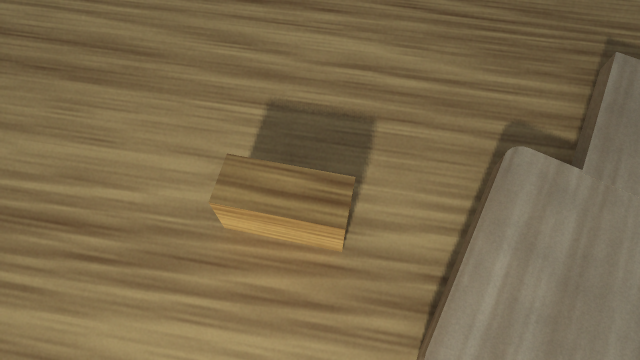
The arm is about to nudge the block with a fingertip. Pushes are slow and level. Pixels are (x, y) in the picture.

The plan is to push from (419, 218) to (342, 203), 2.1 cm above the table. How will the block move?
It slides along with almost no turn.
